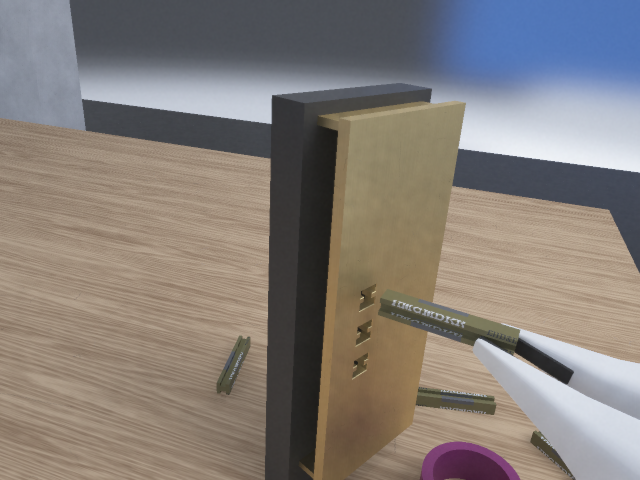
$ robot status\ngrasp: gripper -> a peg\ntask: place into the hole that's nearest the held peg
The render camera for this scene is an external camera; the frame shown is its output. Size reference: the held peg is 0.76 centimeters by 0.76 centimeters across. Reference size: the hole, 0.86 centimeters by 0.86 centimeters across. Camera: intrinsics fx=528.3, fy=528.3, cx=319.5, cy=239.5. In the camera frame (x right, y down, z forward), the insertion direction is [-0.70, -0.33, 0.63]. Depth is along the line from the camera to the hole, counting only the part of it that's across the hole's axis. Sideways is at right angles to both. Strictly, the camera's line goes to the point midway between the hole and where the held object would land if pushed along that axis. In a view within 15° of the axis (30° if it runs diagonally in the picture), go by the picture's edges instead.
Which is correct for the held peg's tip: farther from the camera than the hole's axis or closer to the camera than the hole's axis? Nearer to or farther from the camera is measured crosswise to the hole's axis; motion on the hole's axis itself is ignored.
Farther

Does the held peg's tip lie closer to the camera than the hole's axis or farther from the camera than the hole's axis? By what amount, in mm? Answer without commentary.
Farther, 3 mm

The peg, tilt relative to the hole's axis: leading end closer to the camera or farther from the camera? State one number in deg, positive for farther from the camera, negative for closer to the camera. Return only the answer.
-16

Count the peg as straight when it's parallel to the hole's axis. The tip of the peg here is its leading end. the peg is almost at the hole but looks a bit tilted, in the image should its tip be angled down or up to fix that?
its tip should be angled up.

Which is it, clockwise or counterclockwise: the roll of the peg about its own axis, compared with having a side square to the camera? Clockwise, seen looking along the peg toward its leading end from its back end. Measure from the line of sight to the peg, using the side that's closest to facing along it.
Counterclockwise
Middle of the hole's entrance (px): (368, 297)
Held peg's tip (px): (382, 301)
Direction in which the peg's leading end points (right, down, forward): [-0.89, -0.25, 0.38]
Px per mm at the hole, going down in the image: 2.7
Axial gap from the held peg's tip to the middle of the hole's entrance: 5 mm
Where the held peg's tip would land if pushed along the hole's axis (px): (373, 296)
